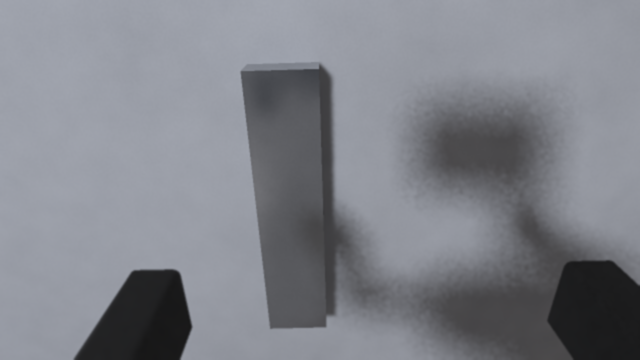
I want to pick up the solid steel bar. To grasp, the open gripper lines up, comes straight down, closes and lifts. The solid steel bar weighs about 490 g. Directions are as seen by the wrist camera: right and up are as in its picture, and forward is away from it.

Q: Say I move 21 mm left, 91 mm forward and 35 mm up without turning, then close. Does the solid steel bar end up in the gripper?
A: Yes

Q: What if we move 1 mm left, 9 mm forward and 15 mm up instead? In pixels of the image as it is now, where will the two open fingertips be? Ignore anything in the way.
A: (197, 227) and (530, 220)

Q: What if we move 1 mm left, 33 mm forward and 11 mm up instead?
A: (220, 230) and (485, 224)
